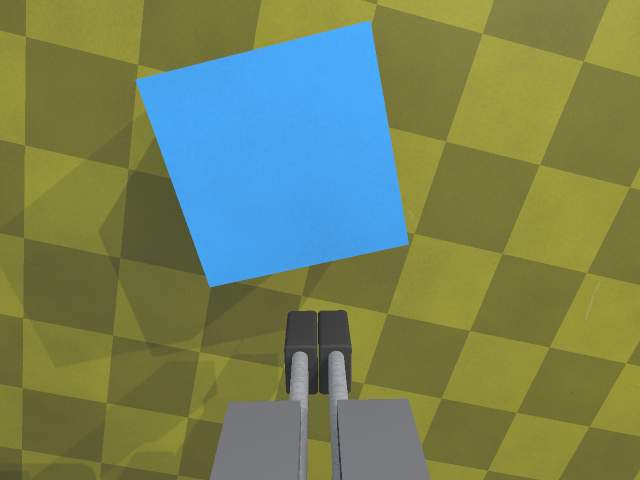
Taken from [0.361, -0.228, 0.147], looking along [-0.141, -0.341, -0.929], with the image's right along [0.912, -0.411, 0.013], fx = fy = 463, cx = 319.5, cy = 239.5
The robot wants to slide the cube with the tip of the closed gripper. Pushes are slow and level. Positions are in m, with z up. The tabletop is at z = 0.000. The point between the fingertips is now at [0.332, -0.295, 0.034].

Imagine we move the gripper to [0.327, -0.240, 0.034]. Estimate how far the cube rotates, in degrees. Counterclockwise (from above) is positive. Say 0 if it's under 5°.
-42

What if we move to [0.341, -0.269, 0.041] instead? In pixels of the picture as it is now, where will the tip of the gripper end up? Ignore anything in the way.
[307, 252]

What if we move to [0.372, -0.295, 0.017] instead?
[436, 255]

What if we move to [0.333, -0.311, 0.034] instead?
[342, 373]

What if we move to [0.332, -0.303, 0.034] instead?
[327, 352]

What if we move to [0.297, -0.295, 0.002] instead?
[228, 318]
